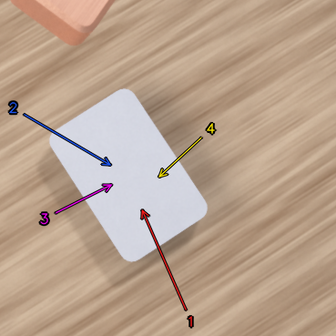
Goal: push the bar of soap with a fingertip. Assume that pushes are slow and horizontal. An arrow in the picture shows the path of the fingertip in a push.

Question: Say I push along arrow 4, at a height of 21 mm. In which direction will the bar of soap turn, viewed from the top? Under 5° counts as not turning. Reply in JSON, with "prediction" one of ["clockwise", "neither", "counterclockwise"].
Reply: {"prediction": "clockwise"}
